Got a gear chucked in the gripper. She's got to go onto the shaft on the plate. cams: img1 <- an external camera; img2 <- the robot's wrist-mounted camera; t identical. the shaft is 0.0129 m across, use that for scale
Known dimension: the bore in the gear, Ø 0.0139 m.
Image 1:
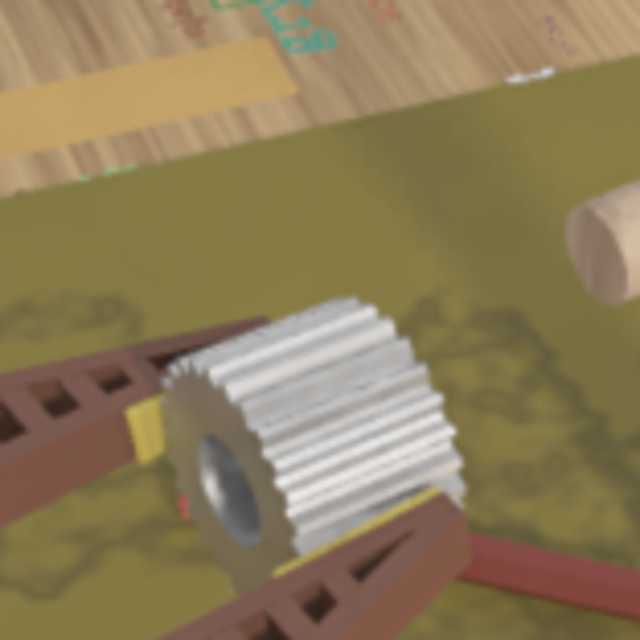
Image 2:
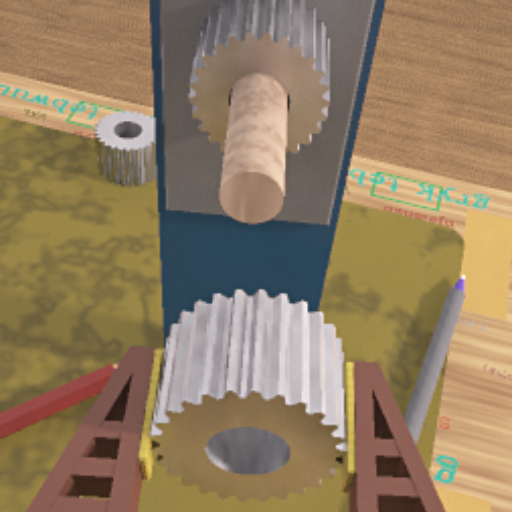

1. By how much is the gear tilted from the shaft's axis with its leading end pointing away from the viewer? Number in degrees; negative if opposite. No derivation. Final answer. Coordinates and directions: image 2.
2.9

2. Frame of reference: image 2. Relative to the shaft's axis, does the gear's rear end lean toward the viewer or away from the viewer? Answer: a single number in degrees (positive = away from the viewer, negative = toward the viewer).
-2.9

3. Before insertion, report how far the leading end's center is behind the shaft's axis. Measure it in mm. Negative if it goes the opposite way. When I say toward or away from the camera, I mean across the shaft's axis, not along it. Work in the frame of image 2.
9

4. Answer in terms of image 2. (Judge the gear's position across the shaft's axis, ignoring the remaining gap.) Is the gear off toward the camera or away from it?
away

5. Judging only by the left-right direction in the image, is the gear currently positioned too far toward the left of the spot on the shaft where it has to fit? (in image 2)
No

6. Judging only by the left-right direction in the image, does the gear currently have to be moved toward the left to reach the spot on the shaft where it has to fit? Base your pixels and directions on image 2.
Yes

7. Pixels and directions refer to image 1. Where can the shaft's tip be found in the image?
[596, 256]

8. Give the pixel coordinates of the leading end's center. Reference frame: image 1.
[389, 426]

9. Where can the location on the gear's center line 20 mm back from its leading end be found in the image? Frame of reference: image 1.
[241, 487]

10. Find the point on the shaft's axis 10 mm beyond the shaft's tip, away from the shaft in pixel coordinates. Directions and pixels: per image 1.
[529, 285]

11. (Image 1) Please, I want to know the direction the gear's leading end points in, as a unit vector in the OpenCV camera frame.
[0.79, -0.37, 0.49]

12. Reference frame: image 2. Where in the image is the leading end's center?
[254, 354]

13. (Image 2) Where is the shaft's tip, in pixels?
[251, 198]

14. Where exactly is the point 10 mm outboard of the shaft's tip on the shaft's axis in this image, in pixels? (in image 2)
[248, 232]

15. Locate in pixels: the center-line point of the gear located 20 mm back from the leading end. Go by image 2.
[248, 444]

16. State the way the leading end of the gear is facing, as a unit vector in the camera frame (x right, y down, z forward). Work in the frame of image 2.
[0.04, -0.77, 0.63]

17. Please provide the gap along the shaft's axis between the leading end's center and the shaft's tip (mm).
32 mm

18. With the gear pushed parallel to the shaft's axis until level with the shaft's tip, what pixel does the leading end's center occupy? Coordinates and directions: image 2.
[262, 233]

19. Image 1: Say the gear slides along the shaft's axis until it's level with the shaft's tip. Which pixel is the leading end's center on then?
[609, 324]

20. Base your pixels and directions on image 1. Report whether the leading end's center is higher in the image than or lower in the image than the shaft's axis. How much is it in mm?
Lower, 8 mm

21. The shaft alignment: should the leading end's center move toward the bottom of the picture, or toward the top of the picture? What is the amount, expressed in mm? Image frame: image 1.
Up, 8 mm

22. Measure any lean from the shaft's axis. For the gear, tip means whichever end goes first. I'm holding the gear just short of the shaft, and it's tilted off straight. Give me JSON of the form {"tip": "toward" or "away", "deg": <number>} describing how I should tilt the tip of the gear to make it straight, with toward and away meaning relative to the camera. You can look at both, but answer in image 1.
{"tip": "toward", "deg": 2.0}

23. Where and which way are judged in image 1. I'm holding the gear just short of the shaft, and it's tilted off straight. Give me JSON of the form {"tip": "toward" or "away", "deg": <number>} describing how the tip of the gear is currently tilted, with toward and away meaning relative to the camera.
{"tip": "away", "deg": 2.0}
